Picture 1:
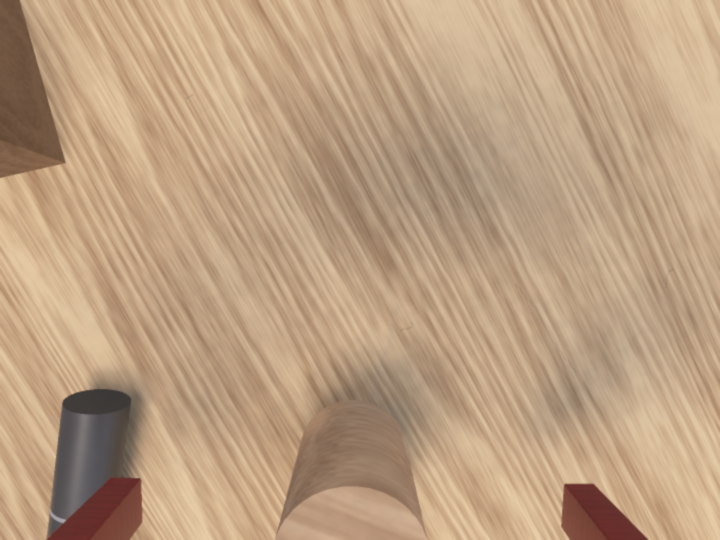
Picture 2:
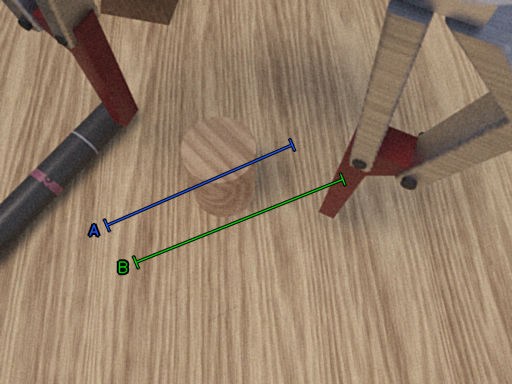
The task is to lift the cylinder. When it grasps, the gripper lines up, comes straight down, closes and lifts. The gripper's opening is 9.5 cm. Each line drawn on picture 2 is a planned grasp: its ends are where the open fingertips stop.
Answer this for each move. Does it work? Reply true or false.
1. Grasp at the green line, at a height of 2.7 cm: false
